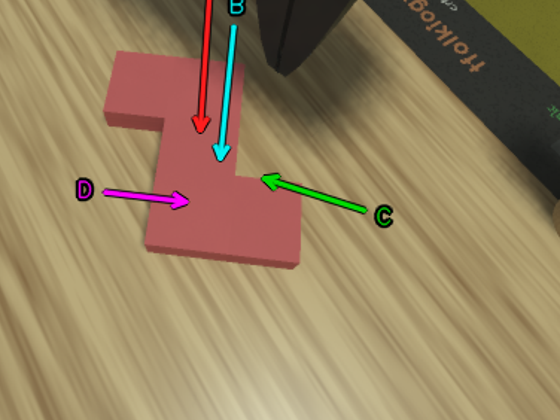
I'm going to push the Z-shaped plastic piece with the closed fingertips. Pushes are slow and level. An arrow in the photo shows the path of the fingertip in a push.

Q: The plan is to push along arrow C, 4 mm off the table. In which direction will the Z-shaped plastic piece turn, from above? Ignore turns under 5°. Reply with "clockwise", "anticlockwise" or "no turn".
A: no turn
